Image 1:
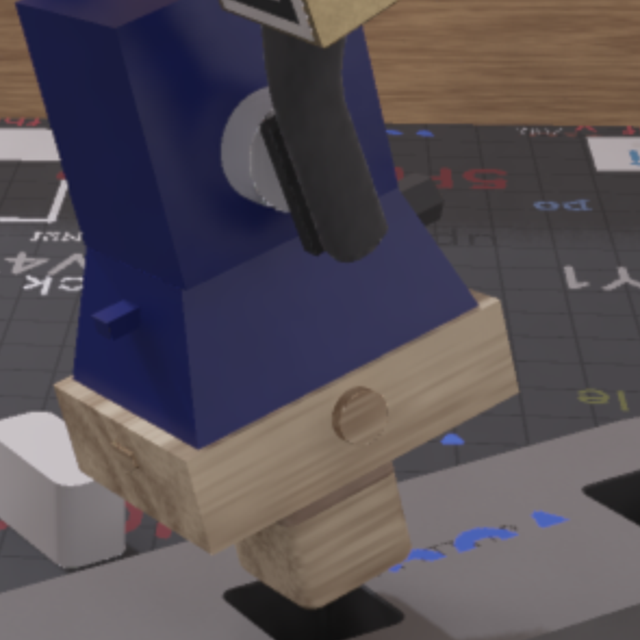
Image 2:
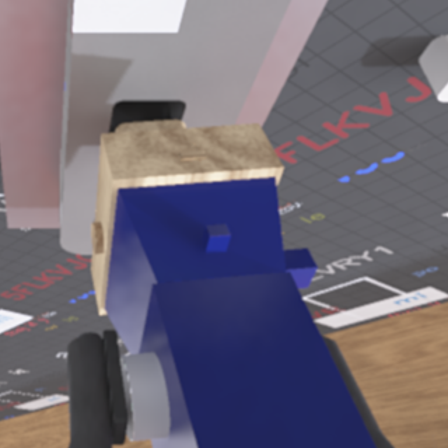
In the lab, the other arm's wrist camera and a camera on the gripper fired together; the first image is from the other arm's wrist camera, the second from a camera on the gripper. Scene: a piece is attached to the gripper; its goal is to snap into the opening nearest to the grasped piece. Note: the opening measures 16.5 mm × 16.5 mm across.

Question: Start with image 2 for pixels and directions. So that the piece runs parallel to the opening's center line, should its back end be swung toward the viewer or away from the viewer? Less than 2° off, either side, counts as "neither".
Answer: Away
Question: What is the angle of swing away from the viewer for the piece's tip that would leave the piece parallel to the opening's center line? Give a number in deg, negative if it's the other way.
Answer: -11.8
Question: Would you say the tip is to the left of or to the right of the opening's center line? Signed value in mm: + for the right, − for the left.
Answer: -0.4
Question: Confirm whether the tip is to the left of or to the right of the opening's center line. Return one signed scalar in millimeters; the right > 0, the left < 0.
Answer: -0.4
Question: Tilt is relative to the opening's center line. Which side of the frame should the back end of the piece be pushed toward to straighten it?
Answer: Left
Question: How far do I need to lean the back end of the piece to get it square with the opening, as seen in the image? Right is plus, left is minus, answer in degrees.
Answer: -7.9°
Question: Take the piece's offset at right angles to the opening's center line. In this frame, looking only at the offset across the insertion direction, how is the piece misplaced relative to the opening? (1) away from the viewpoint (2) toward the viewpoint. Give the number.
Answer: 1
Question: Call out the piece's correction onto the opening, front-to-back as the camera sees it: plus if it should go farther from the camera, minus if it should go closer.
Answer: -1.7 mm
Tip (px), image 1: (326,561)
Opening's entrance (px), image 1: (312,606)
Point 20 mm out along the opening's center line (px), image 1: (316,459)
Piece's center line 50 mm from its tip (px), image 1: (231,192)
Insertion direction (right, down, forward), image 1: [0.04, 0.92, 0.38]
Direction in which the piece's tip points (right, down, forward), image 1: [0.29, 0.88, 0.38]
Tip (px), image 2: (146,146)
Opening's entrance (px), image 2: (145,122)
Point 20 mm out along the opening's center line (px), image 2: (155,195)
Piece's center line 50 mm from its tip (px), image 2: (211,340)
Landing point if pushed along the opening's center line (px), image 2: (144,126)
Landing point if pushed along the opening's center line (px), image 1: (324,602)
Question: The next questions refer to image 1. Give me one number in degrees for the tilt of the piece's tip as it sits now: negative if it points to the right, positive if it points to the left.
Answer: -13.7°
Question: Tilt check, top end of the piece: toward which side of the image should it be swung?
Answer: Right
